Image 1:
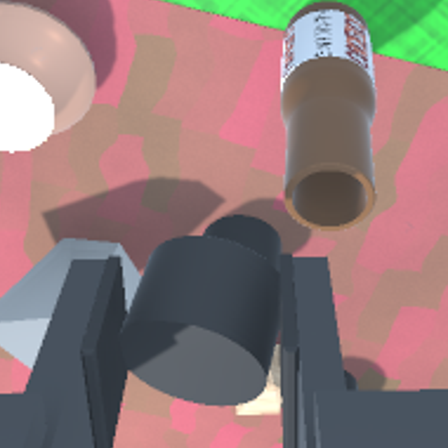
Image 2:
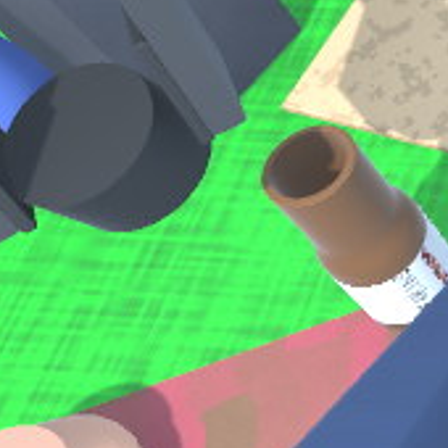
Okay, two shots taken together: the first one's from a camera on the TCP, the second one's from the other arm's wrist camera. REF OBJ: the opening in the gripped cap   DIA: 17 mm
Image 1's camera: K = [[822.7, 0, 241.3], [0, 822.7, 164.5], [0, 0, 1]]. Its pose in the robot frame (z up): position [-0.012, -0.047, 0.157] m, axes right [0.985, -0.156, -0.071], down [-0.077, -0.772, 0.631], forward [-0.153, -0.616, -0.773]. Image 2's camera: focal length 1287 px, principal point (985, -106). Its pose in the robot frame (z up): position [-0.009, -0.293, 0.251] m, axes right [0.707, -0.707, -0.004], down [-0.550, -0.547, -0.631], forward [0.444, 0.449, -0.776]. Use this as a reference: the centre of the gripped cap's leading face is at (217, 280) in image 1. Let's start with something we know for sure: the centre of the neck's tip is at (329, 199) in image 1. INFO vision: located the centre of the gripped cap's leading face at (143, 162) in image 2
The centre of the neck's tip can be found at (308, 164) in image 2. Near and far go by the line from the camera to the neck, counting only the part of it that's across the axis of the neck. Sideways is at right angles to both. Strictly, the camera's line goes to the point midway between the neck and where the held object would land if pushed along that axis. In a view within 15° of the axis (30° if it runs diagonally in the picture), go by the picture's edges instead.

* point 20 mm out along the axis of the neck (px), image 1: (331, 288)
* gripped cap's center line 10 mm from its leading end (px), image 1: (199, 336)
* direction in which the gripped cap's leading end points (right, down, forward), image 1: [0.23, -0.71, 0.67]
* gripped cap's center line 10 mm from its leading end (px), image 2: (99, 143)
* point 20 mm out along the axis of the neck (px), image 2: (256, 104)
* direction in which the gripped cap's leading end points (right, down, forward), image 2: [0.06, 0.46, 0.88]
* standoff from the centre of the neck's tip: 19.8 mm
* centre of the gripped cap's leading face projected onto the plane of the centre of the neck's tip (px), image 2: (204, 218)
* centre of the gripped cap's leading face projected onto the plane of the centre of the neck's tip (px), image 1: (228, 193)
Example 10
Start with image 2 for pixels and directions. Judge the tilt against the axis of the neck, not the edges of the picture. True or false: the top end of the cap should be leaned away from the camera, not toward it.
True
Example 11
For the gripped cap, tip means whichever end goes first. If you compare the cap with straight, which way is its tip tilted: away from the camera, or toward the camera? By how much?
Away from the camera, 5 degrees
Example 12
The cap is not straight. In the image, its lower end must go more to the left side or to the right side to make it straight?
left
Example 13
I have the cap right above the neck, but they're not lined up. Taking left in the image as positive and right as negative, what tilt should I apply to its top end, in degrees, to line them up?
-11°
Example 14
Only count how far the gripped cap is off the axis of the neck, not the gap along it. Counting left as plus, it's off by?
16.4 mm
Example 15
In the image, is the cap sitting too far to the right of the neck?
No
